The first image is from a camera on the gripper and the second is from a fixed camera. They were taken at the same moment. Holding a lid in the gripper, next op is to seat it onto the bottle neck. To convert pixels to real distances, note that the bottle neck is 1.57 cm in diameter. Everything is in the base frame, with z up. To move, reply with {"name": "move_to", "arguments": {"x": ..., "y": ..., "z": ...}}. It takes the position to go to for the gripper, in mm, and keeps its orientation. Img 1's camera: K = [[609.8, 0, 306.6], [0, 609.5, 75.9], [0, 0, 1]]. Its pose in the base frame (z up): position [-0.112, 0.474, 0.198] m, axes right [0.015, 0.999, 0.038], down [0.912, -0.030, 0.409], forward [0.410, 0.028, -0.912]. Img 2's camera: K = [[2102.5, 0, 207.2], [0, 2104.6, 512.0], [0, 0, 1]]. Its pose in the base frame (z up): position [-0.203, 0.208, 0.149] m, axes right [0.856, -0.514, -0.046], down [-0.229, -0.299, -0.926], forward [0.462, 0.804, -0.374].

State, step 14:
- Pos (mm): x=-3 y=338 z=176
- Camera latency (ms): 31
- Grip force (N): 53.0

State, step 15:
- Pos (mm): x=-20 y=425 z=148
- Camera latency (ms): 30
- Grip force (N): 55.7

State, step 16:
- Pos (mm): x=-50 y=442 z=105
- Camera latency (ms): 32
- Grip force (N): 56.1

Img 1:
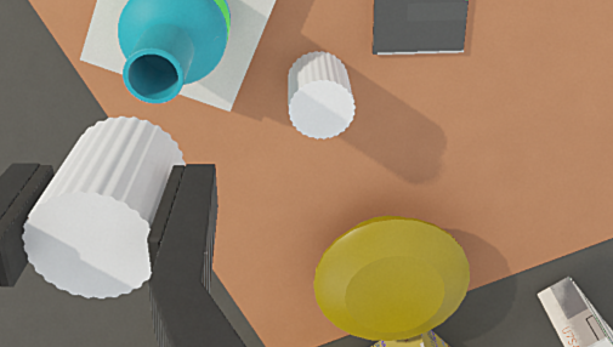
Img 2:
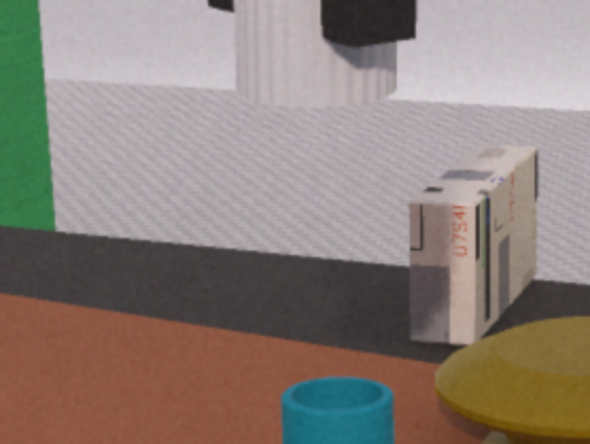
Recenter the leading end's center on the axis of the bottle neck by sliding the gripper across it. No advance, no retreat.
{"name": "move_to", "arguments": {"x": -50, "y": 439, "z": 105}}
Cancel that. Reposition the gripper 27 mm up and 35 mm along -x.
{"name": "move_to", "arguments": {"x": -85, "y": 442, "z": 132}}
